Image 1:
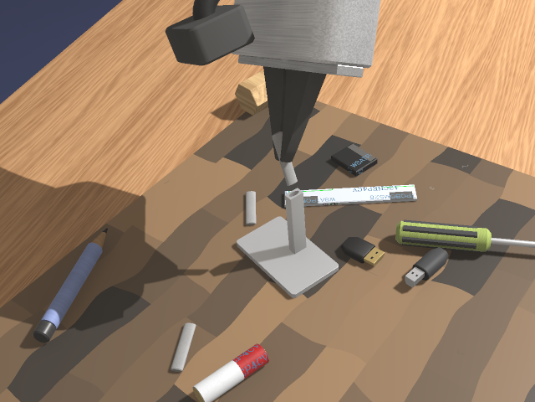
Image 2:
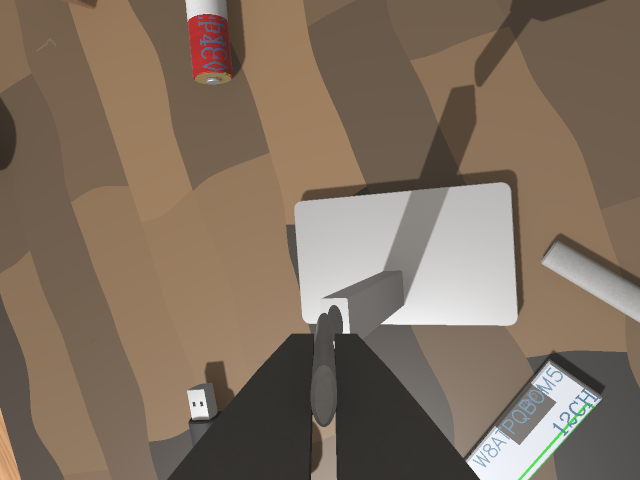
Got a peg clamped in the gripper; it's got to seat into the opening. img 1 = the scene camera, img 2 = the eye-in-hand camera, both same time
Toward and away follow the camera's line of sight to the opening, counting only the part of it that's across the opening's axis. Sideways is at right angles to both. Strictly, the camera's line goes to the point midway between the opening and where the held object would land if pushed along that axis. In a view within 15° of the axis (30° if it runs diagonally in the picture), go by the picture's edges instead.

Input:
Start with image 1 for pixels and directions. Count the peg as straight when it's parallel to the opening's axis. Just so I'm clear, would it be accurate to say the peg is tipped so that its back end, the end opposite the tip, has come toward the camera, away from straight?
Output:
No
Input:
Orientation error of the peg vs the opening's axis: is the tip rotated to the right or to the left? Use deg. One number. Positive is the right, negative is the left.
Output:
+12.3
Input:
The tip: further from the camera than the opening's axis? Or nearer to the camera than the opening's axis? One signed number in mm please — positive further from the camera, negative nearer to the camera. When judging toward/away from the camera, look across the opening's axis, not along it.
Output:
+0.6
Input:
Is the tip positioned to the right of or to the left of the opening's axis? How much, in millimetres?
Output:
0.5 mm left
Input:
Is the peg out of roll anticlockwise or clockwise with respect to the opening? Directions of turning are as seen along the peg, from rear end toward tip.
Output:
clockwise
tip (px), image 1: (292, 184)
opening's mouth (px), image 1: (294, 193)
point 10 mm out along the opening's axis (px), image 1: (293, 182)
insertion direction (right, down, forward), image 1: [0.08, 0.74, 0.66]
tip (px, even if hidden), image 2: (324, 331)
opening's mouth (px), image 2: (335, 323)
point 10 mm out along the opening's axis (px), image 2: (318, 333)
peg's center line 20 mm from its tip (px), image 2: (324, 358)
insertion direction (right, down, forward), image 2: [0.37, -0.07, 0.93]
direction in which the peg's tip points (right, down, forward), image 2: [0.00, -0.05, 1.00]
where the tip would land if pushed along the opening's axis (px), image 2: (338, 323)
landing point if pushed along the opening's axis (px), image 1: (293, 193)
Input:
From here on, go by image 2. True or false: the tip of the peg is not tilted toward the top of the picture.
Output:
False
